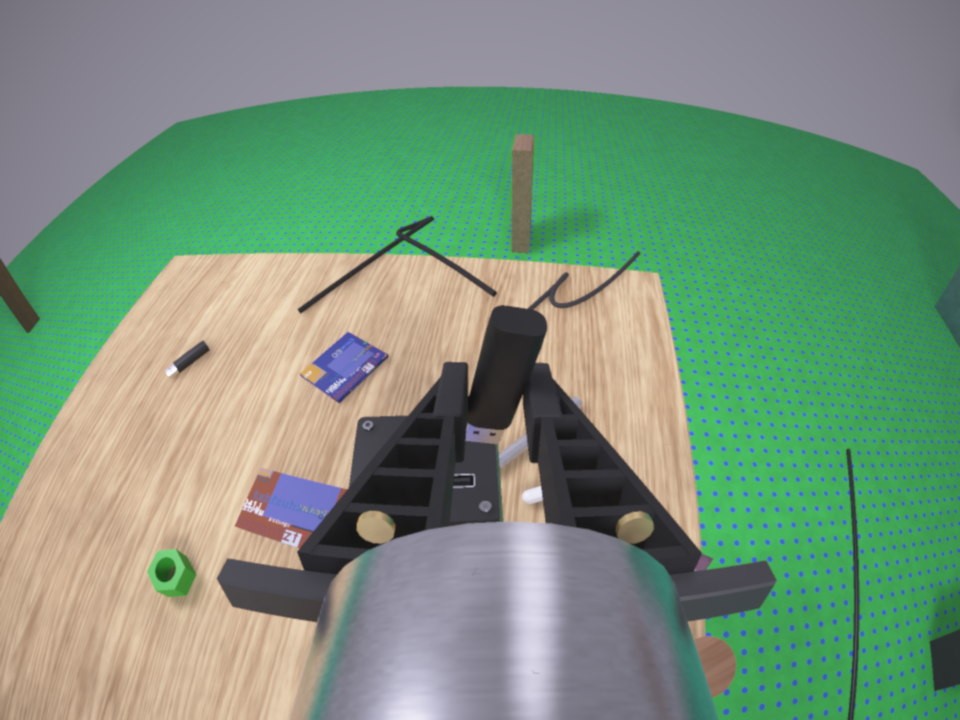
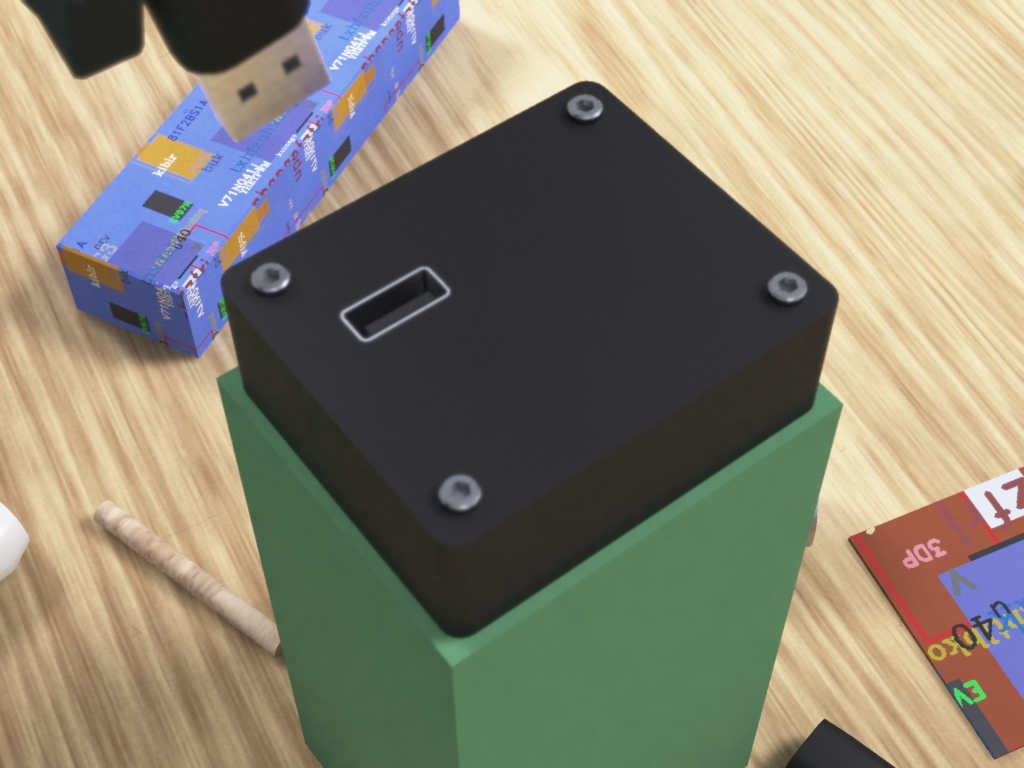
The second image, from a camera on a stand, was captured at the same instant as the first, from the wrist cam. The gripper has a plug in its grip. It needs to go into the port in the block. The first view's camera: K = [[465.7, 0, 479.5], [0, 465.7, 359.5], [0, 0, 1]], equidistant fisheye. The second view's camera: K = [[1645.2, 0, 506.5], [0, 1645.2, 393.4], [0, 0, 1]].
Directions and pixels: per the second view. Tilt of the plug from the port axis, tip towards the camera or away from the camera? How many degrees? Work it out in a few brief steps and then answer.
Tip at x=275, y=101
10 mm back along its center line: x=245, y=37
If it were straight, that would be at x=263, y=27
The difference has a component of 6.4 px towards the camera
At about 6.68 px/mm, that's 6.4 / 6.68 = 1.0 mm
Its upper end leans asin(1.0 / 10) = 6° that way, so its tip points away from the camera
Final answer: 6° away

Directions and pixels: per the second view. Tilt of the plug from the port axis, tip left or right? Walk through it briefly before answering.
Tip at x=275, y=101
10 mm back along its center line: x=245, y=37
If it were straight, that would be at x=263, y=27
The difference has a component of 18.3 px left
At about 10.13 px/mm, that's 18.3 / 10.13 = 1.8 mm
Its upper end leans asin(1.8 / 10) = 10° that way, so its tip points right
Final answer: Right

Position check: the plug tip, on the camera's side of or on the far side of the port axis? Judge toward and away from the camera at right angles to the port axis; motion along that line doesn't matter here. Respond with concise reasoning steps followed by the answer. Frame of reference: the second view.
The second view: tip at x=275, y=101, port at x=395, y=303
The first view: tip at x=481, y=437, port at x=458, y=480
Let g be the gap along the axis, d the offset away from the second view's camera, and s the offset to the right in the second view
s ≈ -10.6 mm
In the second view it looks 22.1 mm out along the axis: 0.64 g + 0.76 d + 0.03 s = 22.1
In the first view it looks 13.2 mm out along the axis: 0.46 g - 0.72 d + 0.52 s = 13.2
Solving: g = 37.5 mm, d = -2.1 mm
Final answer: Camera's side

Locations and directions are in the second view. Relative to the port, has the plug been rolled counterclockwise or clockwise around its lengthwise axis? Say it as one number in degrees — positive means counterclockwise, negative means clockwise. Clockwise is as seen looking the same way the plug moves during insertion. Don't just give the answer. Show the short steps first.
Across its tip, its midline runs from x=226, y=132 to x=322, y=71
Matched to the port, that would run from x=228, y=134 to x=321, y=69
So it's rolled about 3° clockwise
Final answer: -3

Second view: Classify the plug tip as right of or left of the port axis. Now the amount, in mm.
10.6 mm left

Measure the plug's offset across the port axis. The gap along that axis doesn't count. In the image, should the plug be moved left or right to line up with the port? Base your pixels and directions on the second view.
Right
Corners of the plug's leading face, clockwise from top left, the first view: x=463, y=429, x=499, y=433, x=499, y=444, x=463, y=440
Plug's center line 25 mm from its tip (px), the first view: x=496, y=390
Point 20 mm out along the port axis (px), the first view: x=454, y=456
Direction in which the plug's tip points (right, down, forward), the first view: [-0.17, 0.66, 0.73]
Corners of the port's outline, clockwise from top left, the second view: x=341, y=314, x=425, y=267, x=449, y=292, x=364, y=340
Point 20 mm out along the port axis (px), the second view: x=384, y=191
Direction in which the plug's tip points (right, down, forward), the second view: [0.17, 0.49, 0.86]
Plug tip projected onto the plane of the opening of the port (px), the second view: x=311, y=327
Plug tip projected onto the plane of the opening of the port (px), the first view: x=484, y=486

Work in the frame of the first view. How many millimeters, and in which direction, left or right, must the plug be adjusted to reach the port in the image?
10.1 mm, left

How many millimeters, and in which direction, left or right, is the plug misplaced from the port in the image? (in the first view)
10.1 mm, right
